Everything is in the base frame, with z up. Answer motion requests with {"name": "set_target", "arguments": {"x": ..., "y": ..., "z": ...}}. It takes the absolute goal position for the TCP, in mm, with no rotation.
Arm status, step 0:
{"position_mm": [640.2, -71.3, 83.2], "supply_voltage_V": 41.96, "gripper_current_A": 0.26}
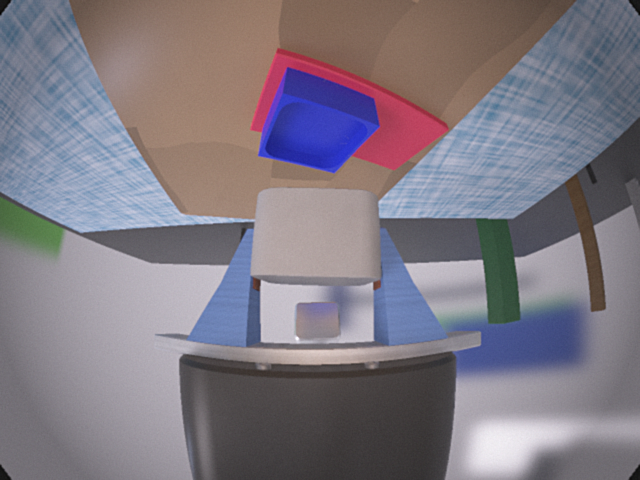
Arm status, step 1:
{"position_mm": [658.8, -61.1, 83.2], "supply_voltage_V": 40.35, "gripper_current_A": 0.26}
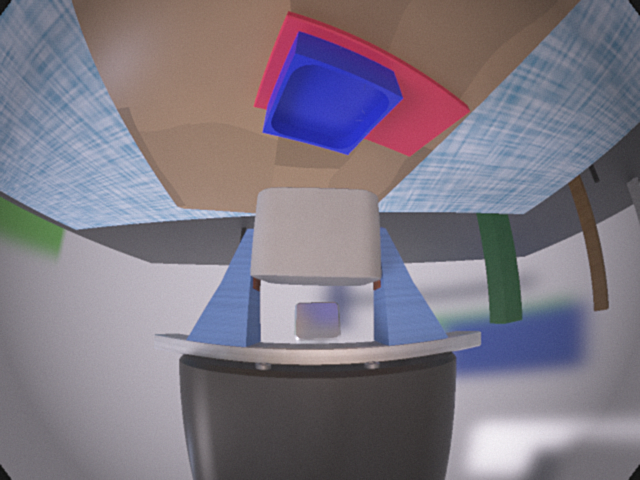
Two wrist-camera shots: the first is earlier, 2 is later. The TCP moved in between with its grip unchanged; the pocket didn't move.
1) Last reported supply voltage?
40.35 V
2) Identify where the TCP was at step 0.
[640.2, -71.3, 83.2]
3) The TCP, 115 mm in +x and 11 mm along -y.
{"name": "set_target", "arguments": {"x": 773.8, "y": -72.1, "z": 83.2}}
